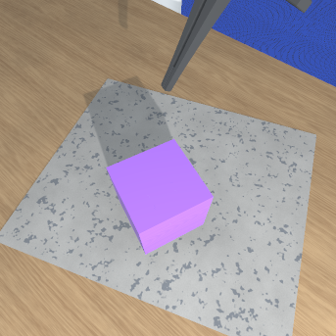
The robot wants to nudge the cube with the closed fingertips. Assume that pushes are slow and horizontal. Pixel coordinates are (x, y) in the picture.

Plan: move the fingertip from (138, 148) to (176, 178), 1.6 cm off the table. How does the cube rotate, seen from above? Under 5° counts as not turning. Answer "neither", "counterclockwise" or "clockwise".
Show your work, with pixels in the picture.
In the picture, it goes mostly right.
The center of mass is at (159, 198). Projected to the push's height, it's at (159, 205).
The push's line passes above the center of mass.
Pushing right, above the center of mass, turns it clockwise.
Answer: clockwise
